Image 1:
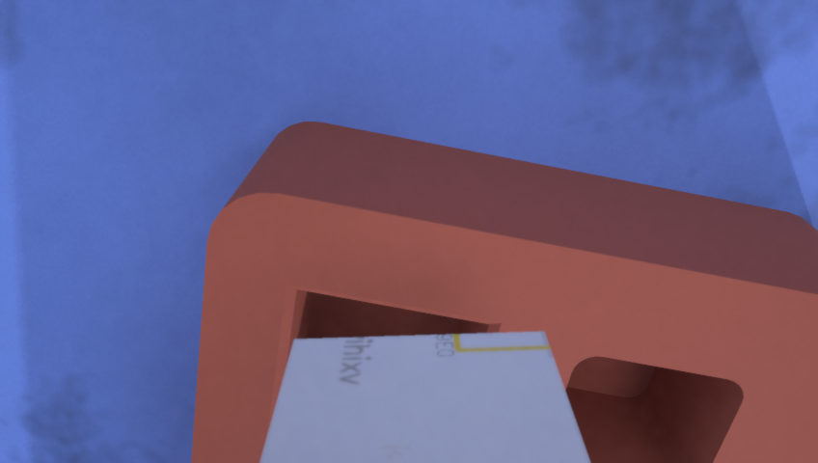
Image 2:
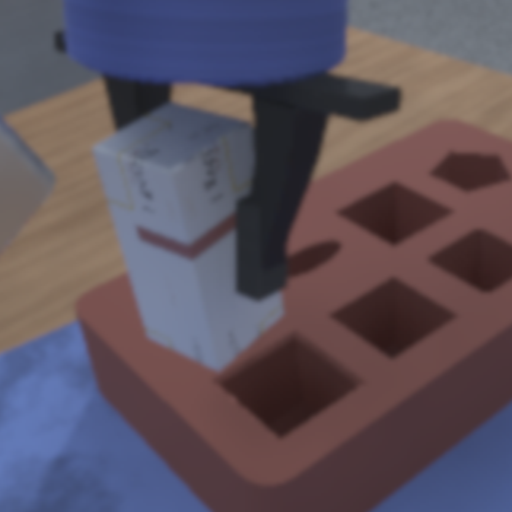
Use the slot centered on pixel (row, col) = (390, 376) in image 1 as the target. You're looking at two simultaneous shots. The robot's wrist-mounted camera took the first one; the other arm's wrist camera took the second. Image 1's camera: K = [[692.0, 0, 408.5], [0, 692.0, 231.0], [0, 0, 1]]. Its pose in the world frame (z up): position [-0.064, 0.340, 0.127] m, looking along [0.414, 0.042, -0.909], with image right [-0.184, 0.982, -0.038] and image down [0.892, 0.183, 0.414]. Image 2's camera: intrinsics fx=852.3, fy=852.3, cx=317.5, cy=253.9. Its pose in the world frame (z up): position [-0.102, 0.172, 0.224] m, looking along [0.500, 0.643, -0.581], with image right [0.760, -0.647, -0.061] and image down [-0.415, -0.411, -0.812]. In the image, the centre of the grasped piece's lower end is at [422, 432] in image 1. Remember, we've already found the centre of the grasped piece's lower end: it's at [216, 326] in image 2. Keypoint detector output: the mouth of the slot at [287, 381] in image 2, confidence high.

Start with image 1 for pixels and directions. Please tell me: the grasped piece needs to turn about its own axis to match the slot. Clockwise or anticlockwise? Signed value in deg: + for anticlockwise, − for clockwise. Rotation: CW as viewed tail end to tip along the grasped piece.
-13
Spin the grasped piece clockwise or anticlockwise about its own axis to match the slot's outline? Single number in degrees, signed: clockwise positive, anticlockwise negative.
+13
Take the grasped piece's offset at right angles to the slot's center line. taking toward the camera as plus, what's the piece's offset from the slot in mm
+19.6 mm
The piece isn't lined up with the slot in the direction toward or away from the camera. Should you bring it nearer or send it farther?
Farther
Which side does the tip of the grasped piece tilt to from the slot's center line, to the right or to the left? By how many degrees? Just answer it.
2° left
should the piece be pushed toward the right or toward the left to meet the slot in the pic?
toward the left
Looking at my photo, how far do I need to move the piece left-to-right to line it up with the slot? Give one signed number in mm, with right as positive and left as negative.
-7.4 mm
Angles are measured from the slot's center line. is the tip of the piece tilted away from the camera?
yes
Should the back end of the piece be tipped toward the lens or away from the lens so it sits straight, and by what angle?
Away from the lens, 2°
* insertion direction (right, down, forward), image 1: [0.04, -0.41, 0.91]
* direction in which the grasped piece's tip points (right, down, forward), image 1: [0.00, -0.39, 0.92]
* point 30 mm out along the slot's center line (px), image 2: [280, 312]
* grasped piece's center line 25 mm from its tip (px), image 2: [201, 260]
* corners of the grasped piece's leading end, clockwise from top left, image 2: [151, 338], [214, 288], [281, 315], [219, 370]
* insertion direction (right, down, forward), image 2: [0.06, 0.81, 0.58]
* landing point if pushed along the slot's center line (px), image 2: [229, 403]
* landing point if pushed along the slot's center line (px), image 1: [426, 301]
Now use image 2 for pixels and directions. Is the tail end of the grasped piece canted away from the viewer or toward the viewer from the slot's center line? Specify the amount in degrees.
1° away
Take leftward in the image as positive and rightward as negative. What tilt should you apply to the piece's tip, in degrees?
3°
